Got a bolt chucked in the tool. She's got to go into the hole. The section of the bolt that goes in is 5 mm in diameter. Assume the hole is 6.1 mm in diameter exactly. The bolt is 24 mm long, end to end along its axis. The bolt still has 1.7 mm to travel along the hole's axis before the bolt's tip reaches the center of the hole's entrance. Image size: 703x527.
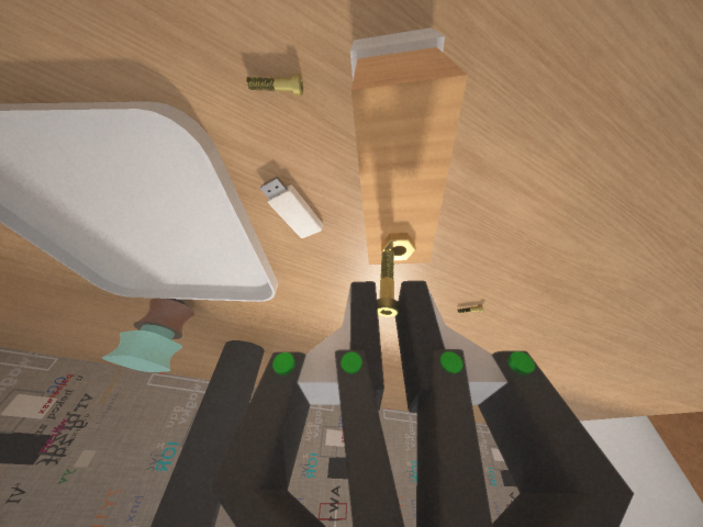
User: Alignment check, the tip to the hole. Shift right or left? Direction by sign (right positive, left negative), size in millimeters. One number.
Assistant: 4.1

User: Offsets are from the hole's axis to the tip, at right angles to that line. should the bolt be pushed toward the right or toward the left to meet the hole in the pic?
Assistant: toward the right

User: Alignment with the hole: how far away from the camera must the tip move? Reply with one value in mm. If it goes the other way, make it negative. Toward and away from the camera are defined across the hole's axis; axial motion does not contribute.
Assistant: 0.9

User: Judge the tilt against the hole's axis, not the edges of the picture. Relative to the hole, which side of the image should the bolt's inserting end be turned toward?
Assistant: Left

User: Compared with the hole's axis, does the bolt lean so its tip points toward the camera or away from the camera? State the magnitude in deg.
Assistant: 5° toward

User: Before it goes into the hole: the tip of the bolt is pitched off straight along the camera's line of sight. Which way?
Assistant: Toward the lens
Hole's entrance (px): [398, 251]
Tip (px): [387, 253]
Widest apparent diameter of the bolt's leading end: 13 px
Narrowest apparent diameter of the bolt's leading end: 8 px
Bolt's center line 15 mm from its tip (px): [386, 288]
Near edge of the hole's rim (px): [398, 245]
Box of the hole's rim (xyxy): [390, 245, 406, 256]
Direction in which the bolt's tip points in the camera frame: [0.11, -0.82, 0.57]
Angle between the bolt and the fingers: 12°
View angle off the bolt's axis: 52°
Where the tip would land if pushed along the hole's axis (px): [387, 250]
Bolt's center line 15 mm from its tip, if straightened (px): [390, 286]
